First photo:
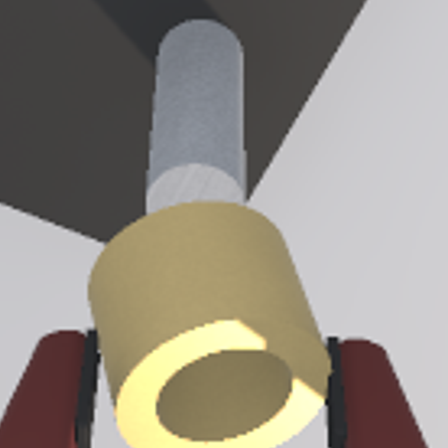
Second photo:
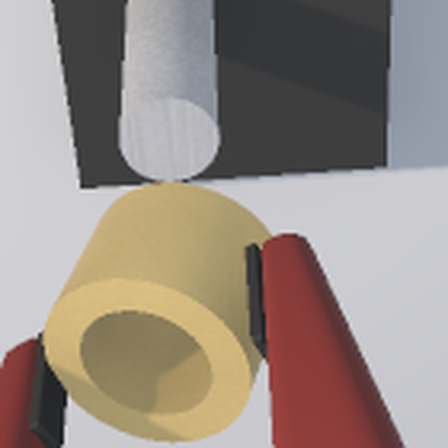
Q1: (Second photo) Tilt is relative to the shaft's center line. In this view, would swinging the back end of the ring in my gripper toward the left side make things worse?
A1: Yes
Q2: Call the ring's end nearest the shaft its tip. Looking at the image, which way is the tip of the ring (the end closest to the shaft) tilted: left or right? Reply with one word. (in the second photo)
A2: right
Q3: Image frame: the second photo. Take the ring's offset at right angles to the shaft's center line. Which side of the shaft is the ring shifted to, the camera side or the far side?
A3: The far side, 4 mm.
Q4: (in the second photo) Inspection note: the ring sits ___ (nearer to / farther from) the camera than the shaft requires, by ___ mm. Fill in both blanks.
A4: Farther from, 4 mm
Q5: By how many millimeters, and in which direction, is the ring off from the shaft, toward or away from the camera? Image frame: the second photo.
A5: 4 mm away from the camera
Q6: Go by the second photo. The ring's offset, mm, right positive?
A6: 3 mm
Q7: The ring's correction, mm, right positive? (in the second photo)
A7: -3 mm
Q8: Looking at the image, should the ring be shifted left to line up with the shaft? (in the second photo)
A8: Yes
